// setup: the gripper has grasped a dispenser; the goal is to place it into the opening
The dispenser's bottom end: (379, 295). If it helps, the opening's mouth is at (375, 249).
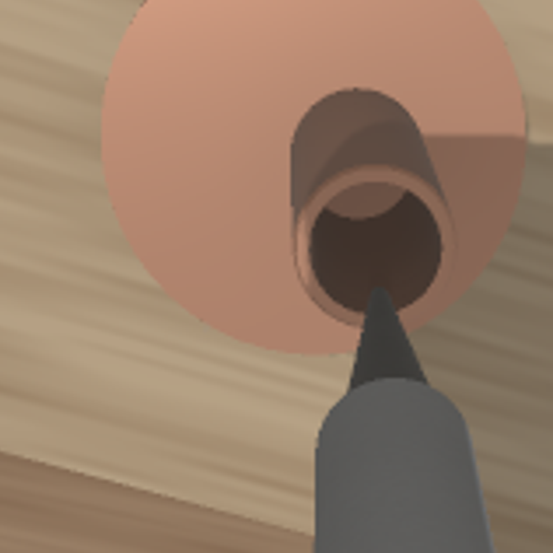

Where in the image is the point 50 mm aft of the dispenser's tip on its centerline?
(395, 463)

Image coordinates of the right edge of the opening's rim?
(442, 248)

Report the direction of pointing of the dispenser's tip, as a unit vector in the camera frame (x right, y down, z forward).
[-0.04, -0.44, 0.90]

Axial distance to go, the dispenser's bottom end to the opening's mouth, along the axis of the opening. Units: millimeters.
Unclear from nearly end-on: probably 0 to 13 mm. A look from the side would settle it.

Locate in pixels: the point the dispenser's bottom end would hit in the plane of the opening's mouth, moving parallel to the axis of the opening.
(374, 270)

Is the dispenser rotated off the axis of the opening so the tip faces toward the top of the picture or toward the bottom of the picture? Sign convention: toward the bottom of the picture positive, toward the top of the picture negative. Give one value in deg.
0

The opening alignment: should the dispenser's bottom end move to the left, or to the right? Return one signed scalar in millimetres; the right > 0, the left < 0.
0

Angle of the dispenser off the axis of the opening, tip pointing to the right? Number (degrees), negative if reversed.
1

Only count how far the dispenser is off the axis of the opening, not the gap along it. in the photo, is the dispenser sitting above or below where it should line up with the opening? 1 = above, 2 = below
2

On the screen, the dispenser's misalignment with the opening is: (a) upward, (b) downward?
(b) downward

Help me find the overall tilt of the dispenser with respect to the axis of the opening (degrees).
1°
